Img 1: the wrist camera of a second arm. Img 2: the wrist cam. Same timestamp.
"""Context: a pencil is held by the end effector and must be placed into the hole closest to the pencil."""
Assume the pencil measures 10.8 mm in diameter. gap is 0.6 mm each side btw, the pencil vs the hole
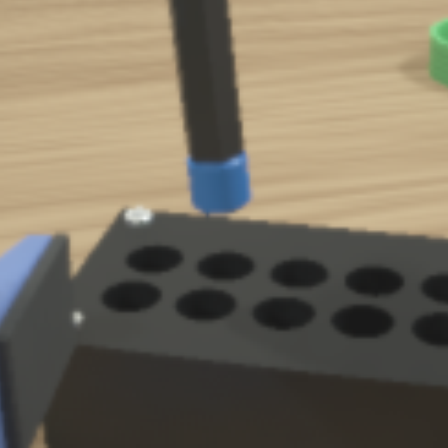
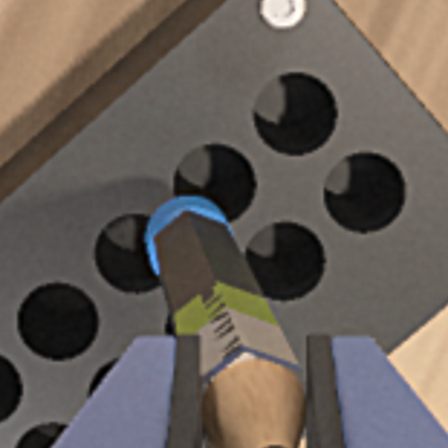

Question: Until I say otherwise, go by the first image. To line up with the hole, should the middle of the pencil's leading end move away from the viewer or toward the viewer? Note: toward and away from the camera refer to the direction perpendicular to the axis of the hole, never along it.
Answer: Away
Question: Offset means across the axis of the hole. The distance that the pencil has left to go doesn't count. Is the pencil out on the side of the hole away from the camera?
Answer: No
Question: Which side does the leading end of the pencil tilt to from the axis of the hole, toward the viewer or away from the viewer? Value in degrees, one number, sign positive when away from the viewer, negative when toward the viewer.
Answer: -1
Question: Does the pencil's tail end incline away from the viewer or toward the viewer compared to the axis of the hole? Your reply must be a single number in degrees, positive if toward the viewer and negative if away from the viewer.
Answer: -1
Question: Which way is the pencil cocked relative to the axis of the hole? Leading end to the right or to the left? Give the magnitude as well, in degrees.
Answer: Right, 5°
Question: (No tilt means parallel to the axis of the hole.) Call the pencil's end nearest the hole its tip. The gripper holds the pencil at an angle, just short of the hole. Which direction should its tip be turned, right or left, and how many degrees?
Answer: Left, 5 degrees
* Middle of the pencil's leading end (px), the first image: x=222, y=204
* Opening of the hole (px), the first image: x=206, y=304
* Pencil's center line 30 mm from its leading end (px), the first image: x=203, y=46
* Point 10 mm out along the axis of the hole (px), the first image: x=203, y=258
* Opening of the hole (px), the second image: x=214, y=184
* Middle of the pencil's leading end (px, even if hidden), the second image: x=187, y=235
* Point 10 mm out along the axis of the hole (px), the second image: x=216, y=200
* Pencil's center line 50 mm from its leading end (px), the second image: x=221, y=325
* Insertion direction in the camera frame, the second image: [-0.04, -0.30, 0.95]
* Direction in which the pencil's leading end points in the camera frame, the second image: [-0.10, -0.24, 0.97]
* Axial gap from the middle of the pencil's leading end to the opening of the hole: 23 mm
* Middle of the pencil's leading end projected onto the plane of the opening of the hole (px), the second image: x=185, y=197
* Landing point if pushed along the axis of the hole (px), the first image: x=225, y=310
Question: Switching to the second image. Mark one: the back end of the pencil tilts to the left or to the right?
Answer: right
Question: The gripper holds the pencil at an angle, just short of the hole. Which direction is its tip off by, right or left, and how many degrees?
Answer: Left, 3 degrees
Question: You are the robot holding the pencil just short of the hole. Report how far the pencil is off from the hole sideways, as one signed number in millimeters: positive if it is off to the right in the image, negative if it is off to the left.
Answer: -4 mm
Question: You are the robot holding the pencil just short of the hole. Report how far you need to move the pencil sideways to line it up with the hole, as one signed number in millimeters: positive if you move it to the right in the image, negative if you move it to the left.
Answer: +4 mm
